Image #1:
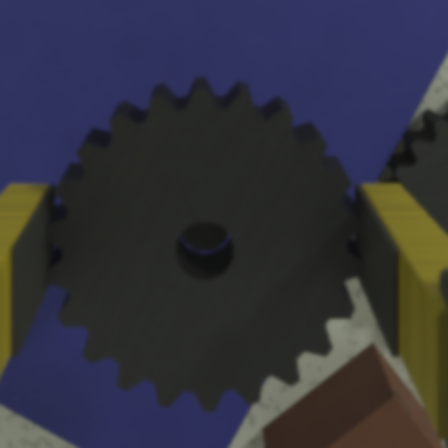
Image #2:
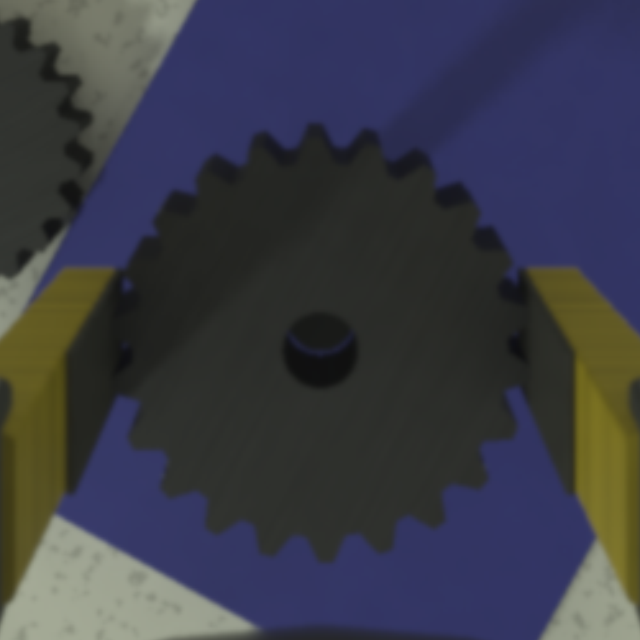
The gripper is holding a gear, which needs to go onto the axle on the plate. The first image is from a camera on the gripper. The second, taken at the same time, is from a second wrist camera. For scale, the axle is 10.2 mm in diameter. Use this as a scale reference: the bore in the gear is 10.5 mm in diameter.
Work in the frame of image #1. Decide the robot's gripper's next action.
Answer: It's lined up and straight, so slide it straight on.
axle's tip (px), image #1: [204, 225]
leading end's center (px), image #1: [204, 226]
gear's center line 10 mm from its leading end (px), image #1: [204, 246]
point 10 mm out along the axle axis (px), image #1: [204, 245]
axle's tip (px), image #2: [320, 318]
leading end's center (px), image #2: [320, 318]
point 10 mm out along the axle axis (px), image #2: [320, 344]
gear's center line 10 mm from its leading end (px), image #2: [320, 344]
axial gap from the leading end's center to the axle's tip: 0.2 mm
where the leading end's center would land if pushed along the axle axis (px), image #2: [320, 318]
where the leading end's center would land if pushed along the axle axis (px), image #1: [204, 225]
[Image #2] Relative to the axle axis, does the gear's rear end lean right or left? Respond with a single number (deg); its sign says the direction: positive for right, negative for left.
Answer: 0
